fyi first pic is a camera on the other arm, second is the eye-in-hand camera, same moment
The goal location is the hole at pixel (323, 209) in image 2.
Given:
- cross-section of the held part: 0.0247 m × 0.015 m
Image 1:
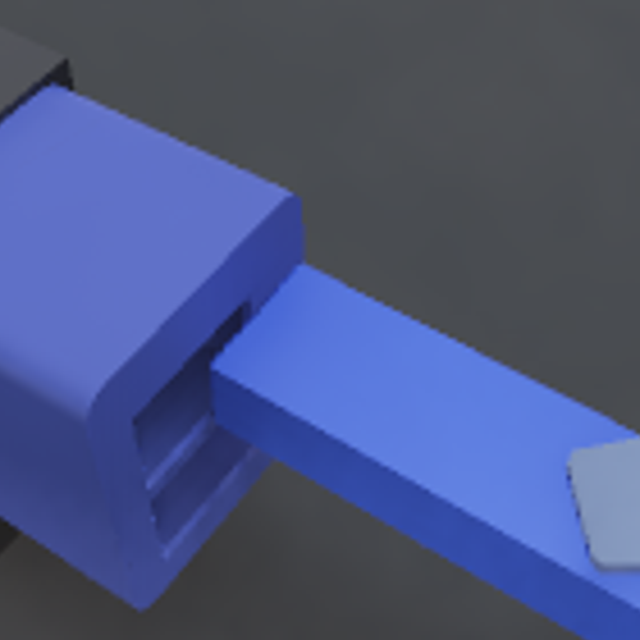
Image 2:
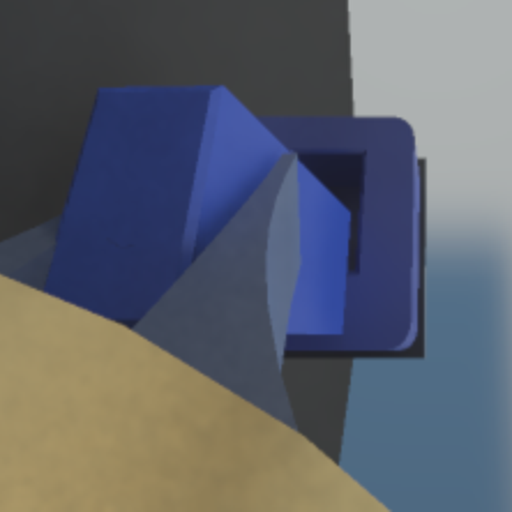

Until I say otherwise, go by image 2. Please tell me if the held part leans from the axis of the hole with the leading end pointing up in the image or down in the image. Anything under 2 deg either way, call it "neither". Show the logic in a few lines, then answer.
Leading end at (314, 271)
50 mm back along its center line: (246, 243)
If it were straight, that would be at (262, 238)
The difference has a component of 5.0 px down in the image
At about 6.85 px/mm, that's 5.0 / 6.85 = 0.7 mm
Its tail end leans asin(0.7 / 50) = 1° that way, so its leading end points up in the image
=> neither
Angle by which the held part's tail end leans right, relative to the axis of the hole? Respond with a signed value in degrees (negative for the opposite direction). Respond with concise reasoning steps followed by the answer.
Leading end at (314, 271)
50 mm back along its center line: (246, 243)
If it were straight, that would be at (262, 238)
The difference has a component of 15.6 px left
At about 6.25 px/mm, that's 15.6 / 6.25 = 2.5 mm
Its tail end leans asin(2.5 / 50) = 3° that way, so its leading end points right
=> -3
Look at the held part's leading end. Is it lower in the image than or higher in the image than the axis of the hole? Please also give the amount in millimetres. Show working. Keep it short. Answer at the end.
Leading end at (314, 271), hole at (323, 209)
Gap along the axis ≈ 0.6 mm
Pushed straight in, it lands at (315, 271)
Its miss has a component of 63.1 px down in the image
Scale that way ≈ 4.66 px/mm
Offset = 63.1 / 4.66 = 13.5 mm
=> Lower, 13.5 mm
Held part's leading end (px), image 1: (253, 340)
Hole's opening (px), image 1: (198, 393)
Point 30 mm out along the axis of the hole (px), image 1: (363, 486)
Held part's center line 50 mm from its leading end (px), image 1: (538, 495)
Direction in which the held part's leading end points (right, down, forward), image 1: [-0.81, -0.45, 0.37]
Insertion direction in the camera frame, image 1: [-0.80, -0.43, 0.41]
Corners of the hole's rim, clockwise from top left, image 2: (294, 152), (362, 152), (354, 270), (280, 270)
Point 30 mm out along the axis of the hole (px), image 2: (300, 180)
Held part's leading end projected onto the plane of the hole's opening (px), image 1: (250, 338)
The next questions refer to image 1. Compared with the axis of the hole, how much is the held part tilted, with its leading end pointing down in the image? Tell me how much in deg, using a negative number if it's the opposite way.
-1
